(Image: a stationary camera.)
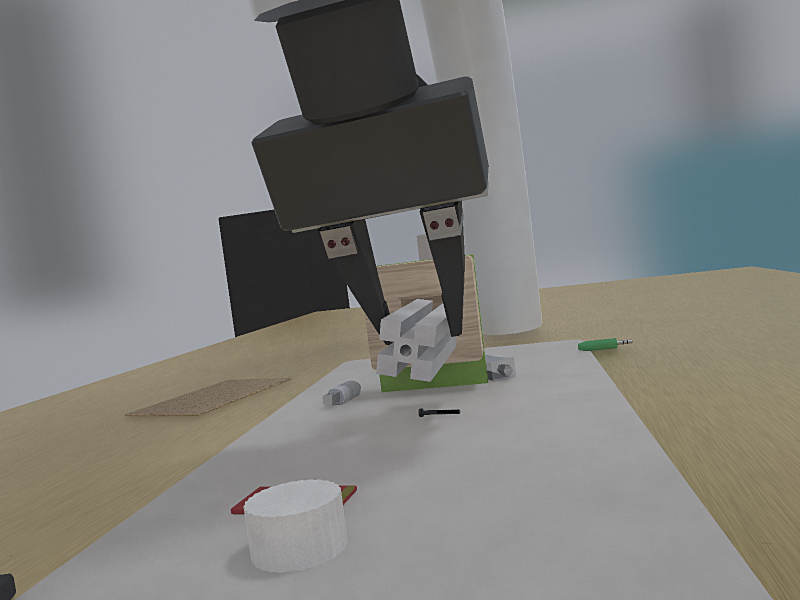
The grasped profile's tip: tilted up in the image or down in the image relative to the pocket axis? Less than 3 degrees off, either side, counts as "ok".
ok

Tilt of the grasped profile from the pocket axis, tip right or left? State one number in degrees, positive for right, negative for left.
3

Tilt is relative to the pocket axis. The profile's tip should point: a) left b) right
a

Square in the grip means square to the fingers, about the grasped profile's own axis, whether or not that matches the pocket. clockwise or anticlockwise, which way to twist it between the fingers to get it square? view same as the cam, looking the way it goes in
anticlockwise

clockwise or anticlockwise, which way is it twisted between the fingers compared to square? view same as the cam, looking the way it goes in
clockwise

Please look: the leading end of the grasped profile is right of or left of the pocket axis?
right

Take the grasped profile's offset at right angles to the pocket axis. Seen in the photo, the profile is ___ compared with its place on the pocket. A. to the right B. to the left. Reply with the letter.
A

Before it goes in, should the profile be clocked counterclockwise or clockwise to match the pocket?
counterclockwise

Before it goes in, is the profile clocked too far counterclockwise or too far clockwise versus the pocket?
clockwise

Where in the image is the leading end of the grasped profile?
[436, 323]

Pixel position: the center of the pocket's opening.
[424, 319]

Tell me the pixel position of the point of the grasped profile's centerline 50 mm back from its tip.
[423, 334]

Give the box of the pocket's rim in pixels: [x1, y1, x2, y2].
[400, 295, 448, 342]

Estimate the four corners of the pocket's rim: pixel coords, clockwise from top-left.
[400, 300], [443, 295], [448, 338], [405, 342]

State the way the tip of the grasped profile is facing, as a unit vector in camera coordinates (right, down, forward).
[0.21, -0.11, 0.97]

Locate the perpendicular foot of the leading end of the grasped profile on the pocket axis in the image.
[419, 323]

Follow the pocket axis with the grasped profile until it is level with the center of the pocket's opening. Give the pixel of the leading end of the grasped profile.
[440, 318]

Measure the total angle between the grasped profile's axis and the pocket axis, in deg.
3 degrees
